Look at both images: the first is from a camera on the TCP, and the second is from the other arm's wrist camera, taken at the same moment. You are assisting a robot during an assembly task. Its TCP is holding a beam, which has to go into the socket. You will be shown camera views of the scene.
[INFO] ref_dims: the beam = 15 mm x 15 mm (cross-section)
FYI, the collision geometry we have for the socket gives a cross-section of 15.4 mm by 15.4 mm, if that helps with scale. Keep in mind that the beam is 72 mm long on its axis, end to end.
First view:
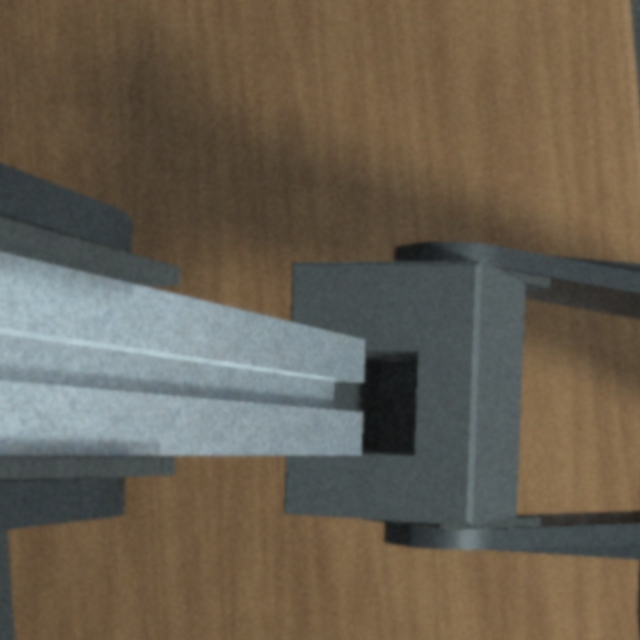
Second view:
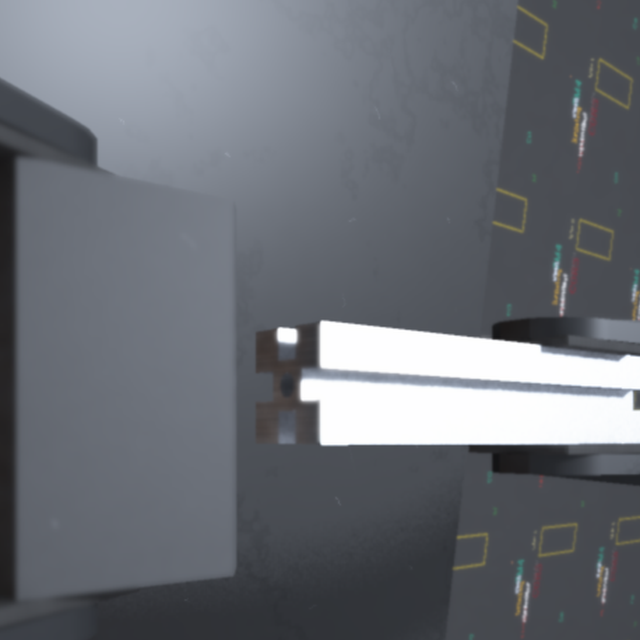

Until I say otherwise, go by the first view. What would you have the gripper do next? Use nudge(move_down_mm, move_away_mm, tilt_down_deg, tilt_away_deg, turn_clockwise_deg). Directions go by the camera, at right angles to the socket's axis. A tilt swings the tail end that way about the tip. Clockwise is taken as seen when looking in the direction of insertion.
nudge(0.0, 0.0, 0, 0, 0)
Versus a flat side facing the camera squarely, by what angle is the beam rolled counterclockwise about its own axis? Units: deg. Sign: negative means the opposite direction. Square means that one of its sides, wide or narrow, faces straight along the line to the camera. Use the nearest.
4
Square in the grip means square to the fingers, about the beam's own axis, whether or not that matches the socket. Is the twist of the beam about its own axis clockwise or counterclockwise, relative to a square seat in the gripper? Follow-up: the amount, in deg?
0°
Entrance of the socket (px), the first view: (368, 402)
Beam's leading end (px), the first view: (311, 395)
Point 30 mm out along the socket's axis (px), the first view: (257, 390)
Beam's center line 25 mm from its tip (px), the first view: (197, 383)
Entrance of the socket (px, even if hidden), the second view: (163, 379)
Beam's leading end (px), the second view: (287, 385)
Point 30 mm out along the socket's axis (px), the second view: (366, 389)
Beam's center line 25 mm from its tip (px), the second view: (429, 392)
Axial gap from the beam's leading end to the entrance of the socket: 17.0 mm
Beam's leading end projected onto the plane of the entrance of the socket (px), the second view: (163, 379)
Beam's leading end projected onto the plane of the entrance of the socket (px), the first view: (368, 402)
